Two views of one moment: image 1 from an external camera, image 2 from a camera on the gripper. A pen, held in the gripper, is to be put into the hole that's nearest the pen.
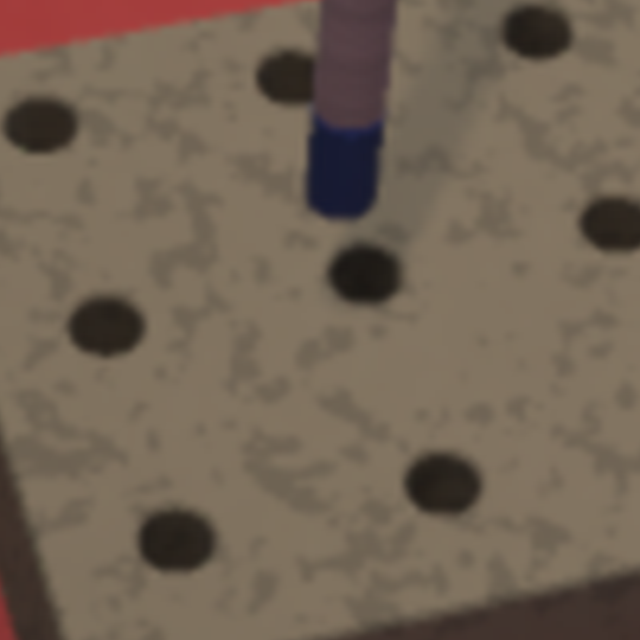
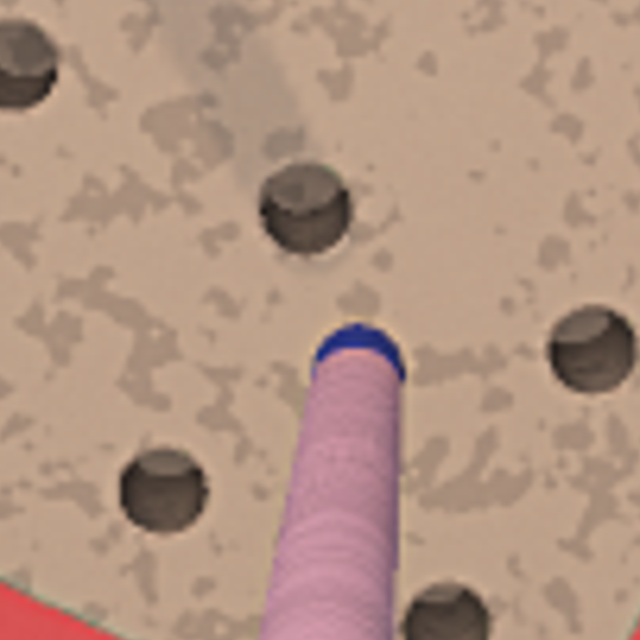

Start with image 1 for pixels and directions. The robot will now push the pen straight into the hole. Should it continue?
No. Swing the pen's tail end 5° closer to the camera, pivoting on its leading end. Shift the pen 3.1 mm right and 8.7 mm farther from the camera. Then slide it straight in.
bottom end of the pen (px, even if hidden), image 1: (339, 202)
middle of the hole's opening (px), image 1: (364, 272)
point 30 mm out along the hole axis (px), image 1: (380, 84)
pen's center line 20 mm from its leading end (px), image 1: (354, 56)
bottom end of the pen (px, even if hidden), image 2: (358, 367)
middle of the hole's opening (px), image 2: (306, 212)
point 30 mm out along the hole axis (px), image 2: (314, 284)
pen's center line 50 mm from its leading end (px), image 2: (345, 482)
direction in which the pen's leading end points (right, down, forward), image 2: [0.02, -0.16, 0.99]
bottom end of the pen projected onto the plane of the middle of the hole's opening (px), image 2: (350, 309)
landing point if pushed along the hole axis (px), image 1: (329, 336)
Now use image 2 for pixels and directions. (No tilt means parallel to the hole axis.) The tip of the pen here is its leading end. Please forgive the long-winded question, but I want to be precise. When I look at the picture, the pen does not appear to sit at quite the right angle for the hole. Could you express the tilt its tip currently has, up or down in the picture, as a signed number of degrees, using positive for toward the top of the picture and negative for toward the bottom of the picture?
-4°
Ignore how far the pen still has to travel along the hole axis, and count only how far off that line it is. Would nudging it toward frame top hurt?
No
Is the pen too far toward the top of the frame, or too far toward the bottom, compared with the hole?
Too far toward the bottom
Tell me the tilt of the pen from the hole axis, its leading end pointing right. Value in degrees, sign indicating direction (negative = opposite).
+3
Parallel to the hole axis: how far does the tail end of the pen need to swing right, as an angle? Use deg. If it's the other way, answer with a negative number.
+3
